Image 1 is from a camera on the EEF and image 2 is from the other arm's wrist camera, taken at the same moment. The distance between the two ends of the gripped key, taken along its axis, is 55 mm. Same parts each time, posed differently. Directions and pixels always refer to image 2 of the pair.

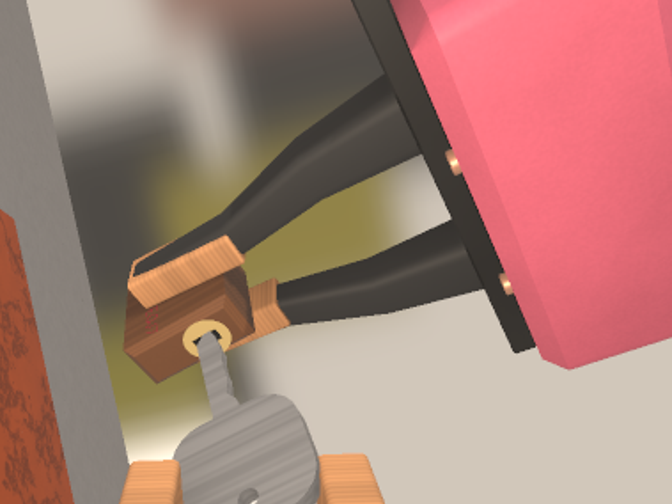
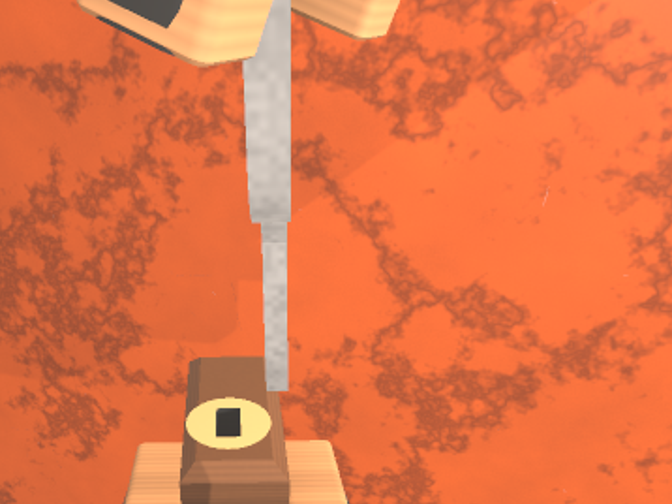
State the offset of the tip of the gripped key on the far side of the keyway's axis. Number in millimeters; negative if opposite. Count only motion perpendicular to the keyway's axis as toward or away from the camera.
-4.1
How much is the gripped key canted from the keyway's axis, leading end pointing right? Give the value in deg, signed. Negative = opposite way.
2
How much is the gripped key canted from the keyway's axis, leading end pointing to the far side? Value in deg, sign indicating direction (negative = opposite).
6
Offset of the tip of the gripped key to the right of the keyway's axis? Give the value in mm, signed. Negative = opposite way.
6.7
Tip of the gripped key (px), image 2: [277, 386]
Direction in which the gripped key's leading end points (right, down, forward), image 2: [0.07, 0.82, 0.57]

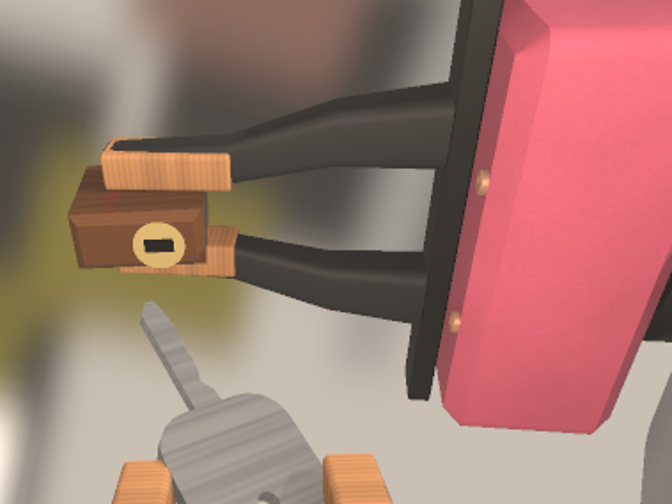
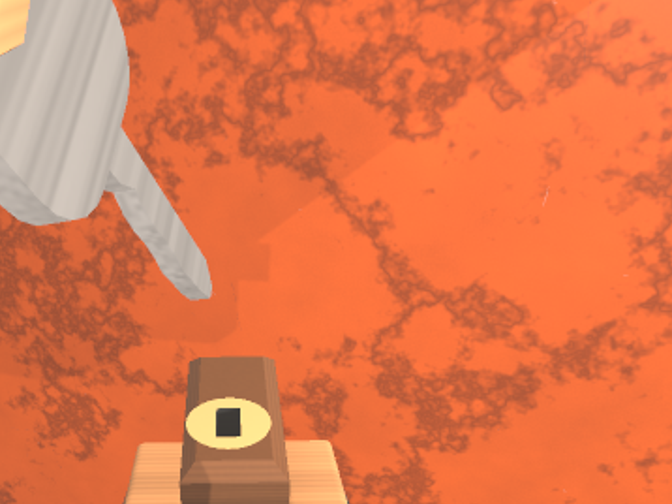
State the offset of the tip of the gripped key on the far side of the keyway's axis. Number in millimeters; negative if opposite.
1.2
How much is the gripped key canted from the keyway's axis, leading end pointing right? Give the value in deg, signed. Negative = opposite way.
20
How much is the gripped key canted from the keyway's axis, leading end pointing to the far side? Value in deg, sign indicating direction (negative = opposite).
29
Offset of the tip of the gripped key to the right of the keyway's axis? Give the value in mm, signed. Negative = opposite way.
-3.0
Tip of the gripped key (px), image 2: [201, 293]
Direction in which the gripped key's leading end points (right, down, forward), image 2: [0.37, 0.49, 0.79]

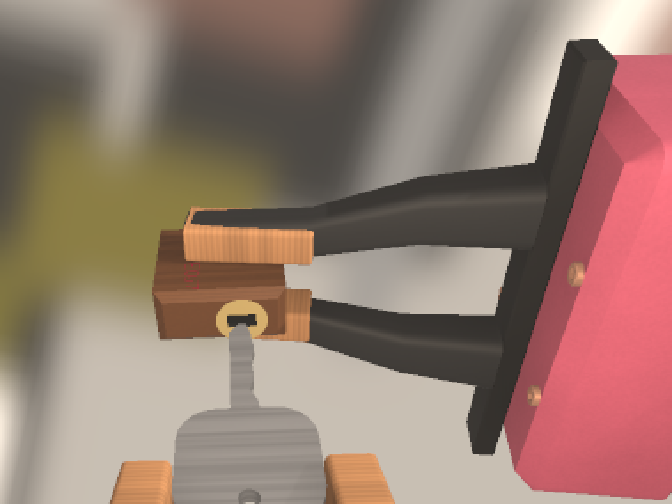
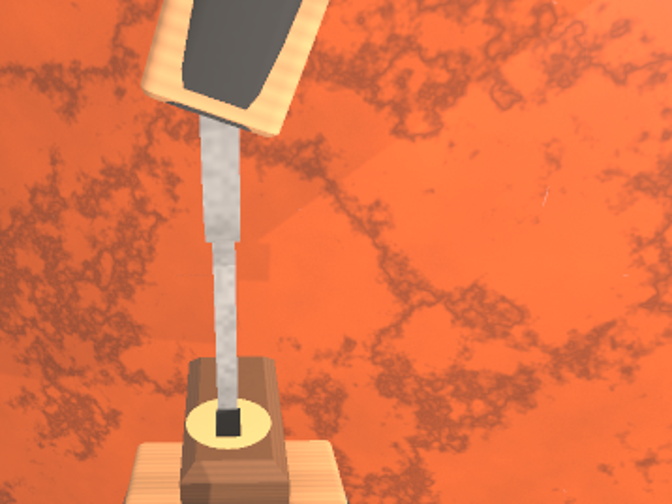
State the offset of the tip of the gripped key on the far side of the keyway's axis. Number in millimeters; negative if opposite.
0.0
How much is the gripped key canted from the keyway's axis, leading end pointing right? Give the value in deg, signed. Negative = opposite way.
0
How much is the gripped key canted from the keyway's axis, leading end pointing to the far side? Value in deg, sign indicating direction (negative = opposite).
0
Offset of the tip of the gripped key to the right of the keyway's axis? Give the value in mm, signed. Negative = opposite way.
0.0
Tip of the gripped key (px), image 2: [227, 405]
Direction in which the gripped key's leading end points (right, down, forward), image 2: [0.04, 0.88, 0.48]

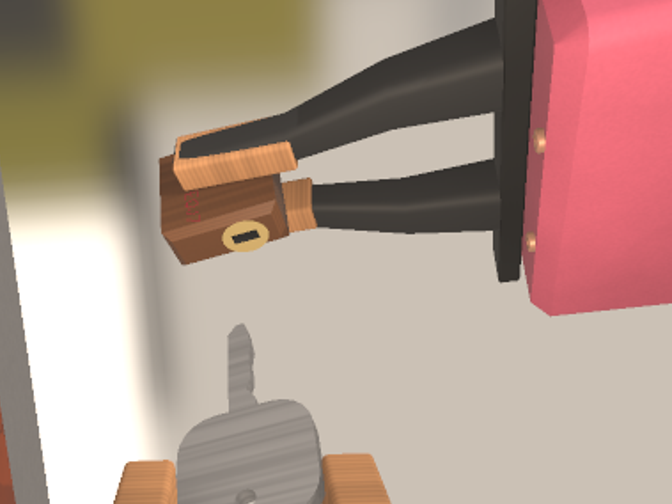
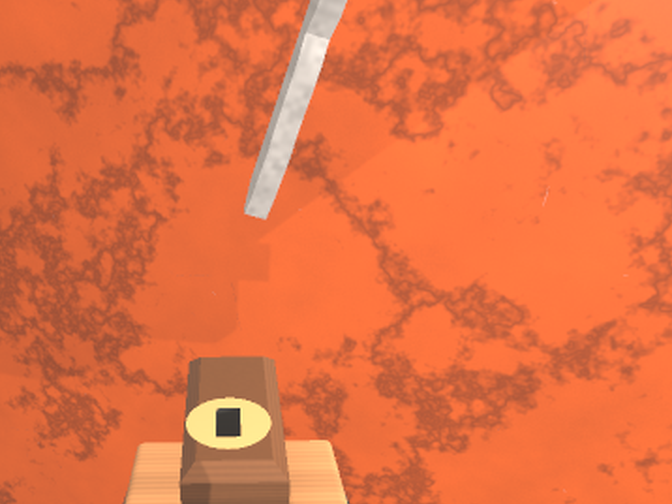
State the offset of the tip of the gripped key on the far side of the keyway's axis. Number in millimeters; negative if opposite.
2.6
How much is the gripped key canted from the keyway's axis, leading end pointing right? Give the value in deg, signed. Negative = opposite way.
-18
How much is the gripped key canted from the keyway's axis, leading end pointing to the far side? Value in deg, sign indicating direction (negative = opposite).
2
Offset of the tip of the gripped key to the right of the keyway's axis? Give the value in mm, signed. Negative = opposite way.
3.9
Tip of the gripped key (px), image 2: [254, 213]
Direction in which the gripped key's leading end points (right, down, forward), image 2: [-0.28, 0.82, 0.50]

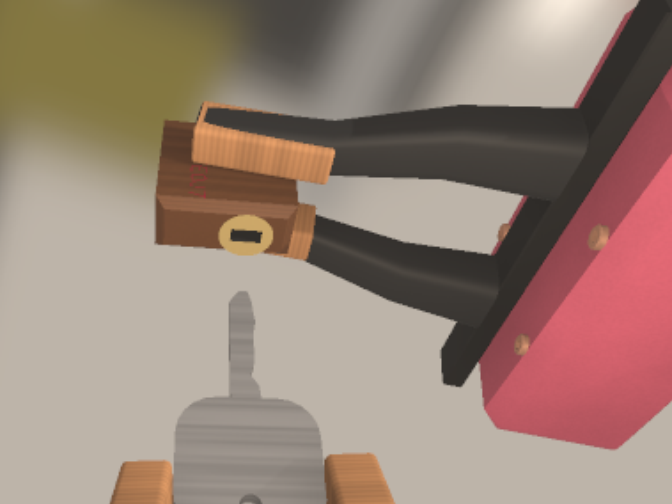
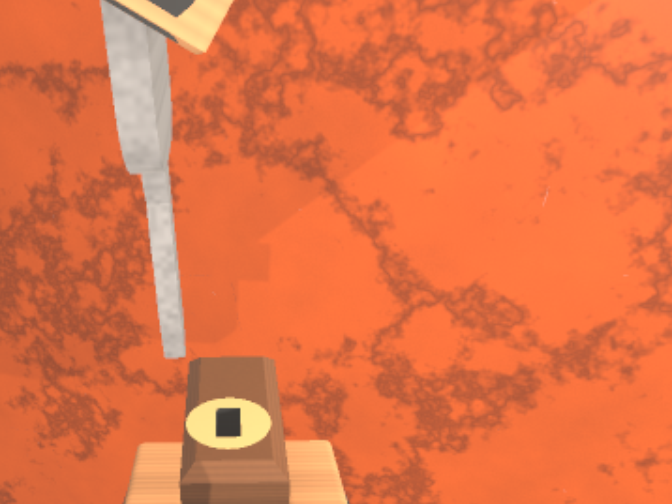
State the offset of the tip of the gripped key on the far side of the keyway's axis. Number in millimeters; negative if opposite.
0.4
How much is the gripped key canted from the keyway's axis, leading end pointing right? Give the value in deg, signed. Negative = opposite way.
2
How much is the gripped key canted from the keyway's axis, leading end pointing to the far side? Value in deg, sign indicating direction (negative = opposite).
1
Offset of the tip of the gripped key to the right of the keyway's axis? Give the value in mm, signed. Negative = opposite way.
-6.9
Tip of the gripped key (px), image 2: [175, 354]
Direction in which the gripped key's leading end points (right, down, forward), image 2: [0.07, 0.86, 0.50]
